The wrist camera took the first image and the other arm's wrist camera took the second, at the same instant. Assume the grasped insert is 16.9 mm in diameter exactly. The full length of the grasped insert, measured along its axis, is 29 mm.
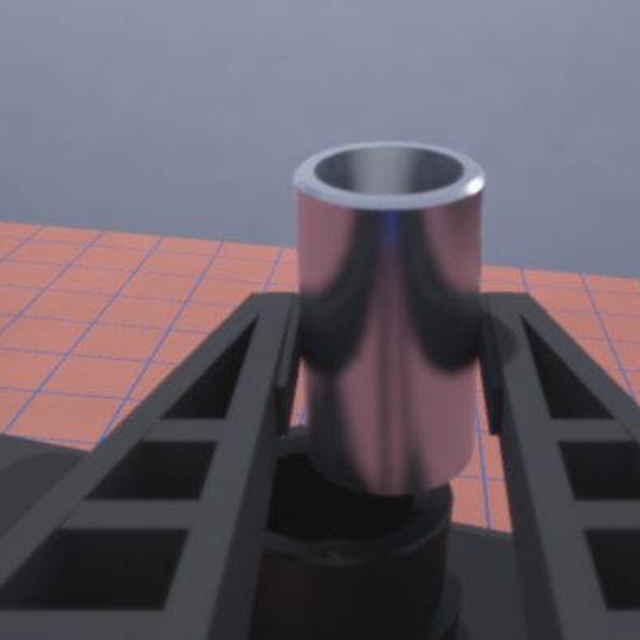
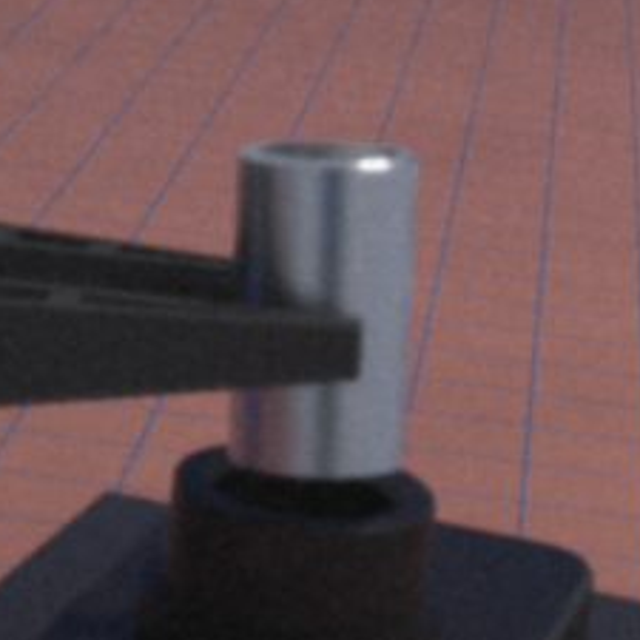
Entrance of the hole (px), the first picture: [328, 483]
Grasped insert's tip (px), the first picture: [390, 442]
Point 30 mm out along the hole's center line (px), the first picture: [349, 197]
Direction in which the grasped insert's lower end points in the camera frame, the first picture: [0.00, 0.90, 0.43]
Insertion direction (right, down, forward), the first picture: [-0.09, 0.93, 0.35]
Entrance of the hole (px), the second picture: [305, 482]
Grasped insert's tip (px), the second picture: [317, 456]
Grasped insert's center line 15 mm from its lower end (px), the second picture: [322, 299]
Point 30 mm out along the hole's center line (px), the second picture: [342, 179]
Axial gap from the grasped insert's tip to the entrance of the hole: 4.6 mm
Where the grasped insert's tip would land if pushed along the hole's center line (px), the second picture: [312, 503]
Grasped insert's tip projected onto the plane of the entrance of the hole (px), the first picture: [386, 482]

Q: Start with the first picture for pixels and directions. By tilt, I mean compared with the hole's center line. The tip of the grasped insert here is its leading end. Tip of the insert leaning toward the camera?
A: No

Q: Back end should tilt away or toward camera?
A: away

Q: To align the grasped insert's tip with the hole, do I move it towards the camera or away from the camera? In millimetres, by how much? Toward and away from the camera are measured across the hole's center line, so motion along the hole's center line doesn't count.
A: 1.1 mm towards

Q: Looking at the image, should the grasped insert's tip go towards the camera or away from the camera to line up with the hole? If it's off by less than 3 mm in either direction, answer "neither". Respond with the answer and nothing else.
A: neither

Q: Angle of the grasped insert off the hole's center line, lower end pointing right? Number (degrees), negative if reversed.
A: 5

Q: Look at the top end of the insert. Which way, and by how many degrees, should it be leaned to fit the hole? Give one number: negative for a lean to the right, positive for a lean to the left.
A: -5°
